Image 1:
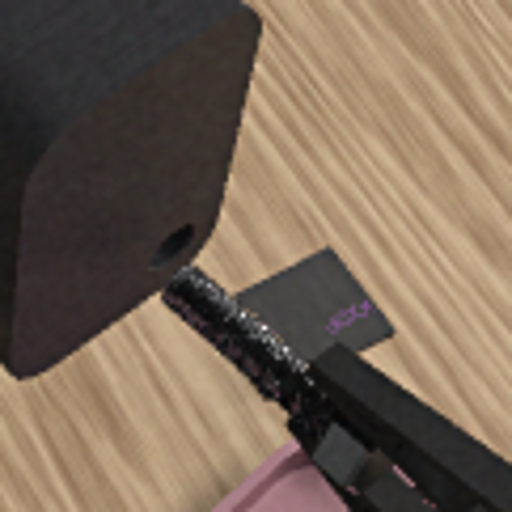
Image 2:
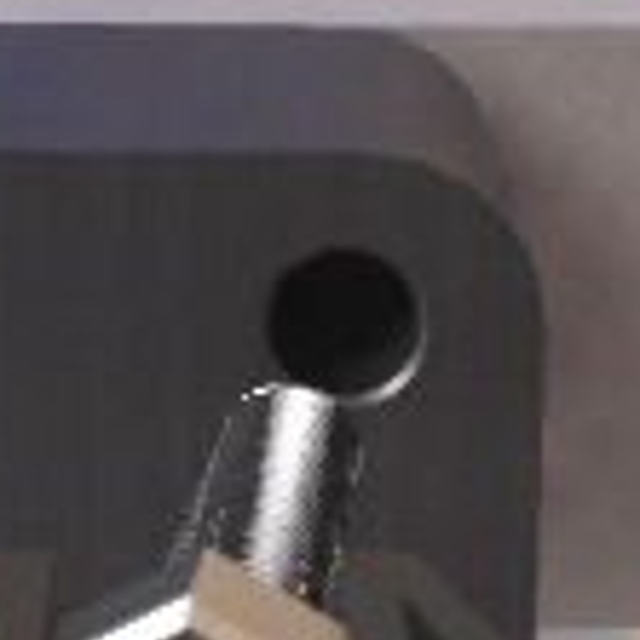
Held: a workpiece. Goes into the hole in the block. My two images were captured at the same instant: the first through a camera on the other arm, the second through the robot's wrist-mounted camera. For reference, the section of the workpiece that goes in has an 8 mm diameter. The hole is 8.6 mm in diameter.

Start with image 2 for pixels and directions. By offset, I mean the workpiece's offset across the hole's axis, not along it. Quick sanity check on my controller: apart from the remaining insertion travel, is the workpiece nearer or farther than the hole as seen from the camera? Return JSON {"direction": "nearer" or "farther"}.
{"direction": "farther"}

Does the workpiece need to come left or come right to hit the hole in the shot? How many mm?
Right, 3.2 mm

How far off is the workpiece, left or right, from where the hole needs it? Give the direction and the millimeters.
3.2 mm left

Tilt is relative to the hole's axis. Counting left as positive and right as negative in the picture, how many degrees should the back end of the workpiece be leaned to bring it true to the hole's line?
-6°

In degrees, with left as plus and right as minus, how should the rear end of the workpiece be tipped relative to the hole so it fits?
-6°
